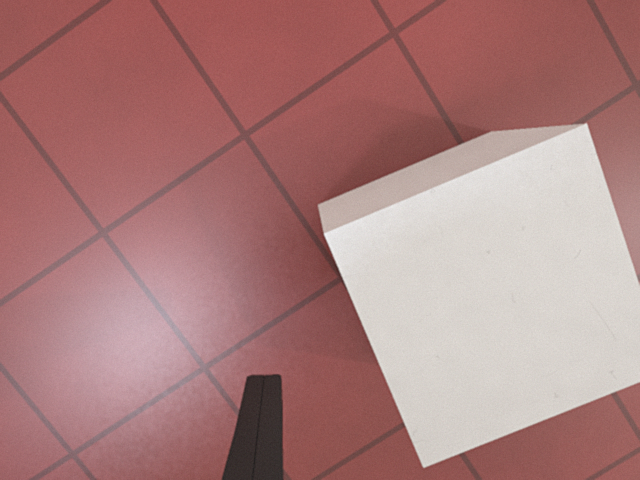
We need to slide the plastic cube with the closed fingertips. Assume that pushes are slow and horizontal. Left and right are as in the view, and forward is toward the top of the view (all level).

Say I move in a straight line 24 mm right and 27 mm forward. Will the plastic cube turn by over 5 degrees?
Yes.

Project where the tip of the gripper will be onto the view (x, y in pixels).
(371, 269)
